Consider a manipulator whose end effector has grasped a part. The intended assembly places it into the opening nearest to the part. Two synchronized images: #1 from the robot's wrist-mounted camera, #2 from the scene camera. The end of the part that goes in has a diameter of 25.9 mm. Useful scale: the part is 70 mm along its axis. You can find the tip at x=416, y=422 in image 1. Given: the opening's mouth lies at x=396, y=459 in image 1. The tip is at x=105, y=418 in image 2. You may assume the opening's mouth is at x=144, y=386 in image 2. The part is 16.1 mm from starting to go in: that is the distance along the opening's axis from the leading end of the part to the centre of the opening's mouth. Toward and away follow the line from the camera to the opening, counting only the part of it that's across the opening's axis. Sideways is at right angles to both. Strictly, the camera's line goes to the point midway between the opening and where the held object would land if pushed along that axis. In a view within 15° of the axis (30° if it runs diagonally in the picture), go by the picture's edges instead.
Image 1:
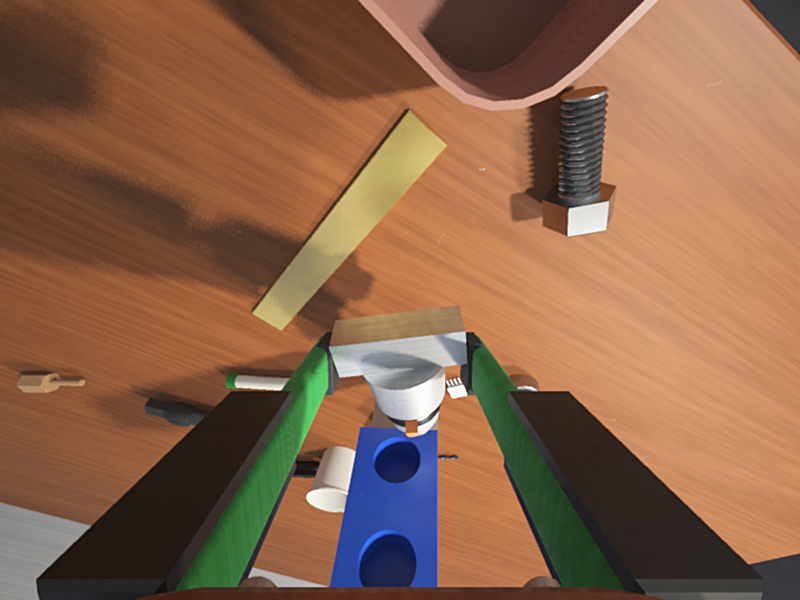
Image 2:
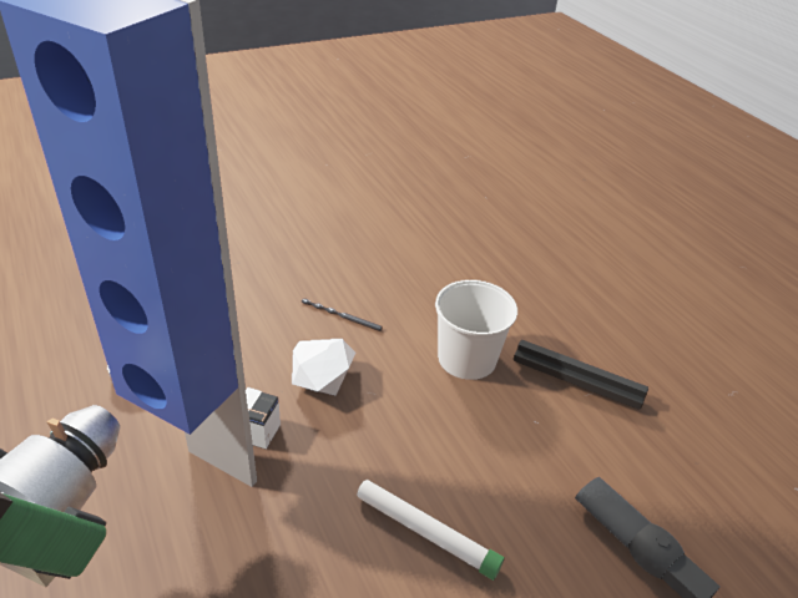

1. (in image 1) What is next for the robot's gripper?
Swing the part's tail end 5 degrees right and 3 degrees closer to the camera, pivoting on its tip. Shift the part 13 mm left and 11 mm closer to the camera. Then guide it straight in.
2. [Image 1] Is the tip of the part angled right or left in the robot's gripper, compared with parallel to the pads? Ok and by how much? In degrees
9 degrees right
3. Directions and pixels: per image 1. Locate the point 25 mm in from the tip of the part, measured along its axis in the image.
x=410, y=392
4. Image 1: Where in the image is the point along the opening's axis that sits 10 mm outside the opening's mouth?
x=395, y=449
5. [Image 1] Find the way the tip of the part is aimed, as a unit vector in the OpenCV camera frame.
[0.16, 0.81, 0.57]
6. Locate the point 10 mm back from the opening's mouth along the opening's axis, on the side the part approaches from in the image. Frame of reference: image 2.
x=127, y=400
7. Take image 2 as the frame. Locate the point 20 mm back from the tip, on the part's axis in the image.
x=73, y=451
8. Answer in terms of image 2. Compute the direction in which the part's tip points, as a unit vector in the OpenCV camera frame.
[0.40, -0.61, 0.69]
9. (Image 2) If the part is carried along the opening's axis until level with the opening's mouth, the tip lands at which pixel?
x=131, y=395
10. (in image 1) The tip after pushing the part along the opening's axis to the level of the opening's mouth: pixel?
x=417, y=438
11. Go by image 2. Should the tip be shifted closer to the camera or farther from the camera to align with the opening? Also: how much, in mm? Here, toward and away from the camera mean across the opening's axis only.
17 mm closer
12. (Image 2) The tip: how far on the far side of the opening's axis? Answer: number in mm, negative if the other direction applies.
17
